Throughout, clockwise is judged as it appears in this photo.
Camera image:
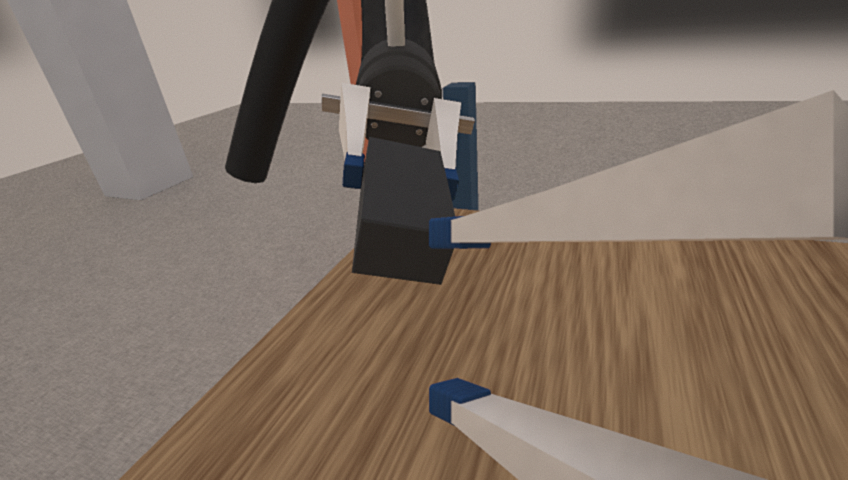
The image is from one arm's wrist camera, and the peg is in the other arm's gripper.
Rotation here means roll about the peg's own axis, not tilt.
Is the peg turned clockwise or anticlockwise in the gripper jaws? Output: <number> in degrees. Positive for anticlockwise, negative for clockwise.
-3

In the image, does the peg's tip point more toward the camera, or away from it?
toward
